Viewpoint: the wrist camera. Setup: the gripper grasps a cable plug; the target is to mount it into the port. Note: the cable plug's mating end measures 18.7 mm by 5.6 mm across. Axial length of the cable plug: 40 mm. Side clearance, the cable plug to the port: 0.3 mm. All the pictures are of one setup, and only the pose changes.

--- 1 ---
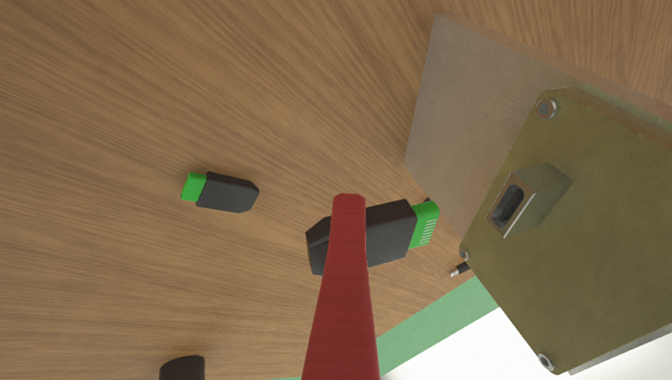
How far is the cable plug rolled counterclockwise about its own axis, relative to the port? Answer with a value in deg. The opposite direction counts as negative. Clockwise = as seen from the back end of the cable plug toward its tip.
0

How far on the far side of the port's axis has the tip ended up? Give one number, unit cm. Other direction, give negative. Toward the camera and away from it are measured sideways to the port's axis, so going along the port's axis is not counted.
0.12

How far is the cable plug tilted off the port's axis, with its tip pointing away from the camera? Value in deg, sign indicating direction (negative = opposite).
-1
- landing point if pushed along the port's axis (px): (501, 202)
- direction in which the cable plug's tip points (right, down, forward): [0.96, -0.20, 0.20]
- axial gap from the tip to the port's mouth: 2.87 cm

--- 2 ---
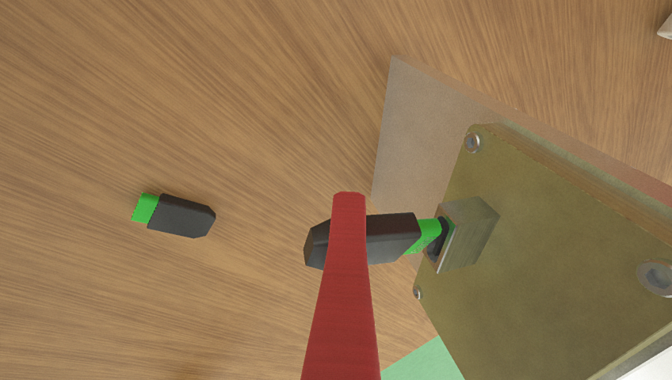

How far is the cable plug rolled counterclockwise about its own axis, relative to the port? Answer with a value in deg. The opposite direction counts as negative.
-19

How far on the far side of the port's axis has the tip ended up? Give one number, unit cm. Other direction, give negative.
0.14

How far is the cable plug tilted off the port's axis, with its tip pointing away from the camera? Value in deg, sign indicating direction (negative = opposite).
4
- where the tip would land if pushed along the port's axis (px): (433, 234)
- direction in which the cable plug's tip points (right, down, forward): [0.95, -0.03, 0.30]
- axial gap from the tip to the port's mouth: 0.27 cm

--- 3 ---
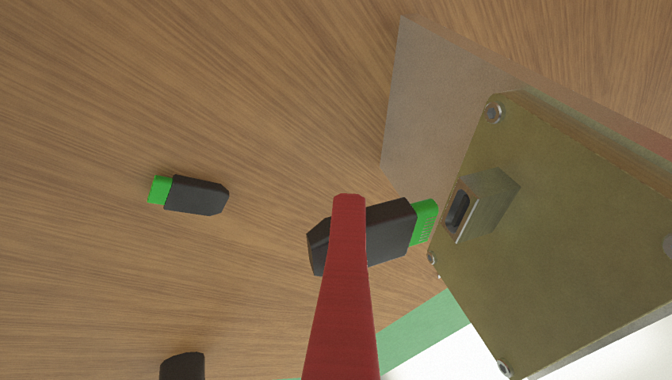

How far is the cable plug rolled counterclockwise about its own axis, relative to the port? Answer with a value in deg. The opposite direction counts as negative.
0

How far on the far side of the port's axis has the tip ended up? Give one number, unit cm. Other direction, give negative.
0.00

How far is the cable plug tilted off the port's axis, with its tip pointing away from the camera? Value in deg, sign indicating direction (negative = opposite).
0
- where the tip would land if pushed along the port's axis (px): (456, 212)
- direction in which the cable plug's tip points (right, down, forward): [0.95, -0.23, 0.23]
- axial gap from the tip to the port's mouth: 1.08 cm

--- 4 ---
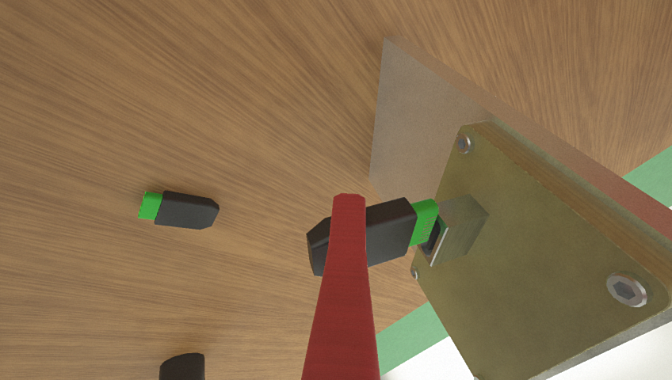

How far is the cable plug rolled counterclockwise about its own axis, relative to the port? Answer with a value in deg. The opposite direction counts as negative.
0

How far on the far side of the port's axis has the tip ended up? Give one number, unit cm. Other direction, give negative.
-0.73

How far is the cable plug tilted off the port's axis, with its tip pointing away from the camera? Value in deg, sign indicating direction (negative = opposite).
0
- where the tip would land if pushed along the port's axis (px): (434, 218)
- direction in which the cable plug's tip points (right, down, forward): [0.95, -0.23, 0.23]
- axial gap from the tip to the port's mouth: 0.23 cm

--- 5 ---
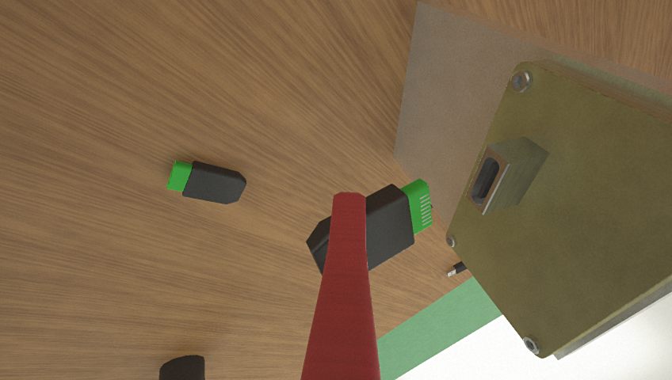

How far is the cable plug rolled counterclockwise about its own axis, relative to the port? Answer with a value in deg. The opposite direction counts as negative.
12

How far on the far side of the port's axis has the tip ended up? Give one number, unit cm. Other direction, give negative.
0.17
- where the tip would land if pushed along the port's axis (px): (481, 186)
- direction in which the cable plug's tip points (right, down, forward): [0.87, -0.44, 0.21]
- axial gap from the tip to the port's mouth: 2.22 cm
